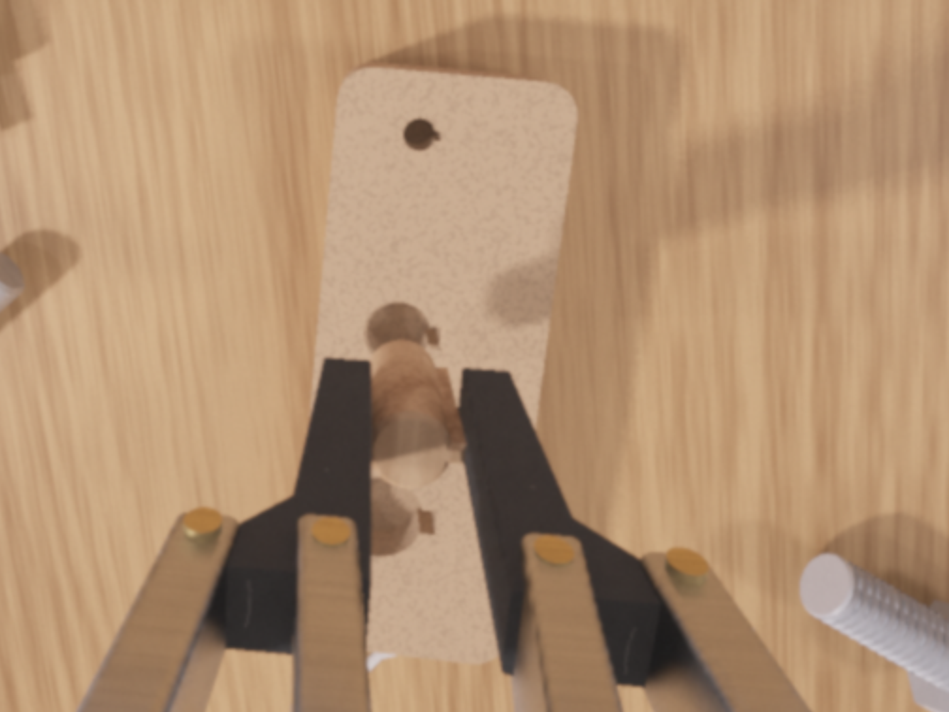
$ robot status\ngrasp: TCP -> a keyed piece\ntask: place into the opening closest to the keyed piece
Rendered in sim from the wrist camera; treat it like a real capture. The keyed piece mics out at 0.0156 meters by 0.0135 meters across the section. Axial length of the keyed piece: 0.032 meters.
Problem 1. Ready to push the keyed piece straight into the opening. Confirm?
Yes. It's lined up and straight, so slide it straight in.
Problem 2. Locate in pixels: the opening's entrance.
(398, 333)
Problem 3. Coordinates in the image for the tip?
(401, 370)
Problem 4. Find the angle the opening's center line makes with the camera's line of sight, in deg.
21.3
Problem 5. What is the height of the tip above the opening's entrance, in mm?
20
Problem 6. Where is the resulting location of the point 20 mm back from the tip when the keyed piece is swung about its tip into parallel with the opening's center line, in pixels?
(406, 418)
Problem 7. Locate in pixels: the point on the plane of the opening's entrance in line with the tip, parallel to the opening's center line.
(397, 334)
